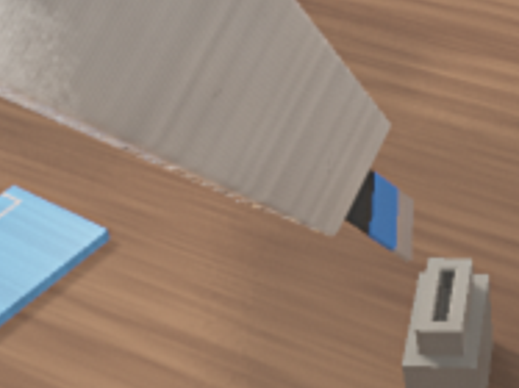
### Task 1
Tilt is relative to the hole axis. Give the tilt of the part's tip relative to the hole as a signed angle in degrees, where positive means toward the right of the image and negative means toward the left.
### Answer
+28°
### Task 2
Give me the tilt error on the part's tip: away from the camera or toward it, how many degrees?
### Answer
Away from the camera, 21°
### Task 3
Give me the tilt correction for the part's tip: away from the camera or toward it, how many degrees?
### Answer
Toward the camera, 21°
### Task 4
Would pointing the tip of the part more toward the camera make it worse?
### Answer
No
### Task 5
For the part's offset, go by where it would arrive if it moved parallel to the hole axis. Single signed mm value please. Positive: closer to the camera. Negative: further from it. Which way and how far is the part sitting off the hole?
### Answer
-3.6
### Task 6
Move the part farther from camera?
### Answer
No
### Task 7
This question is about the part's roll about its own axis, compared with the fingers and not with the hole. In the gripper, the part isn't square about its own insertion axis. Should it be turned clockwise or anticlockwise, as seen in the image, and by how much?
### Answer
clockwise, 28°
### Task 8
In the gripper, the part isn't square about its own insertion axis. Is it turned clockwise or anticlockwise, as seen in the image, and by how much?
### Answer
anticlockwise, 28°
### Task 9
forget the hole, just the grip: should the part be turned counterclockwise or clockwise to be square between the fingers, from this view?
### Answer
clockwise
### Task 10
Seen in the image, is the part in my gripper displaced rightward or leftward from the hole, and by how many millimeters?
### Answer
Leftward, 3.8 mm
